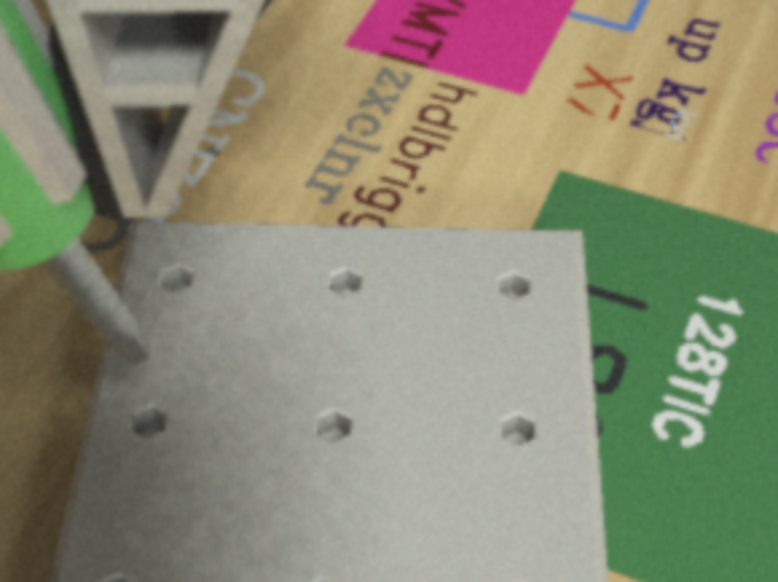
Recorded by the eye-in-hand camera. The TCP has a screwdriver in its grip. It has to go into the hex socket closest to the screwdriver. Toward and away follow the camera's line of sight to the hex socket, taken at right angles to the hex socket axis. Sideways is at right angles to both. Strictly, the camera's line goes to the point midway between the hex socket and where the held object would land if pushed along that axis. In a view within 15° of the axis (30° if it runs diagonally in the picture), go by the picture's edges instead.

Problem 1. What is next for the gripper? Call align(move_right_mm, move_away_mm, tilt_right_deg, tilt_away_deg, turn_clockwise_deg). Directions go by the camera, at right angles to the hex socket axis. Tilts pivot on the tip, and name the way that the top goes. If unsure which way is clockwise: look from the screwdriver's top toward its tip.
align(-0.8, 4.0, 6, 22, 1)
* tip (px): (135, 350)
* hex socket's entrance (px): (148, 420)
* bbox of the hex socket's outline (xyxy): [131, 406, 165, 435]
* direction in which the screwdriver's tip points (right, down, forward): [-0.05, 0.28, 0.96]
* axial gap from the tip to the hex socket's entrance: 19.3 mm
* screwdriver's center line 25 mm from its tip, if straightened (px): (93, 197)
